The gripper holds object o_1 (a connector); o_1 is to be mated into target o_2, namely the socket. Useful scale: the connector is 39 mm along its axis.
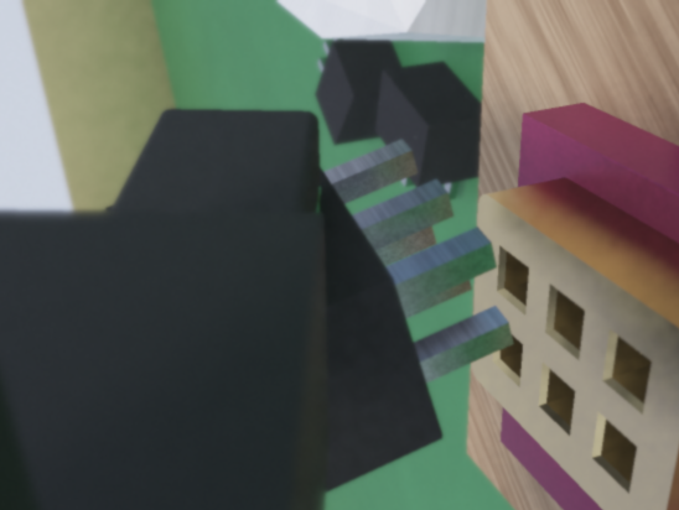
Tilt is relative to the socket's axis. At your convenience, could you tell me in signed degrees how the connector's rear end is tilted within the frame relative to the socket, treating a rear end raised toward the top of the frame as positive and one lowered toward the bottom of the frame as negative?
-9°

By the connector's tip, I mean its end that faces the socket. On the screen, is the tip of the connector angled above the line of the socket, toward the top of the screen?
Yes

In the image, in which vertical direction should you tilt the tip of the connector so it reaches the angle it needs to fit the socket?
Down

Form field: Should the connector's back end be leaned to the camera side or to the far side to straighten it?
The back end should be leaned 15° to the camera side.

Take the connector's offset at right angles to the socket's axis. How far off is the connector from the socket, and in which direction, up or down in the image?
18.8 mm up

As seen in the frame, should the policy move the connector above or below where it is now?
Below

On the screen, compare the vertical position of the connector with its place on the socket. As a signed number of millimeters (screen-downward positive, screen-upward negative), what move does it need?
+18.8 mm
